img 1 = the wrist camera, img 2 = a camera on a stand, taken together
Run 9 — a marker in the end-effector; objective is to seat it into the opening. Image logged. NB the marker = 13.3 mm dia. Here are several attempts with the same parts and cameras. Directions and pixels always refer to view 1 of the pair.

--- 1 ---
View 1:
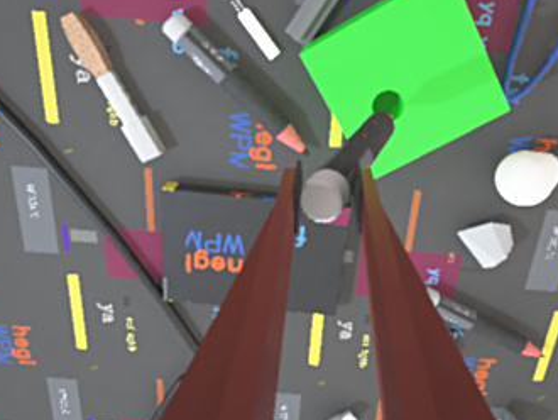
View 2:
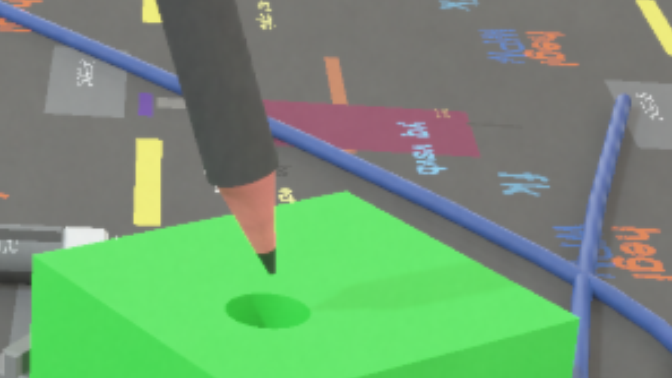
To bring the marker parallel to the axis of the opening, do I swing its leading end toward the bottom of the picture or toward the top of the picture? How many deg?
Down, 1°
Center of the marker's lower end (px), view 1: x=389, y=114
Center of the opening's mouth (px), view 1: x=387, y=106

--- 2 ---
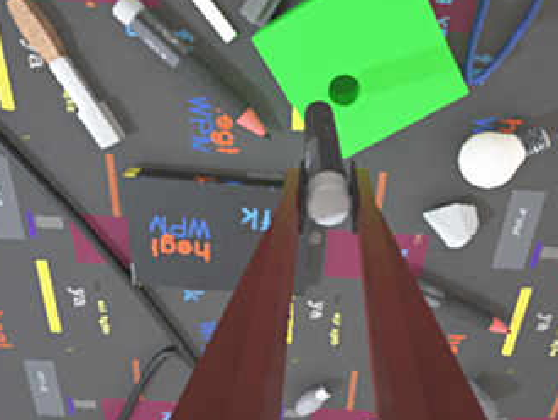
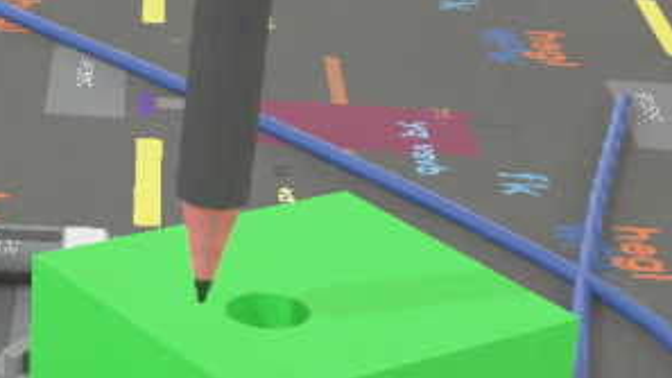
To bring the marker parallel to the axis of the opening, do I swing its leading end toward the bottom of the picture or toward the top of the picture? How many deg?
Down, 1°
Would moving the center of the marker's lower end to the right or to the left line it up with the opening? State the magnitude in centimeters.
Right, 1.29 cm
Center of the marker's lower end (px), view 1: x=317, y=100
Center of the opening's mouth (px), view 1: x=344, y=90
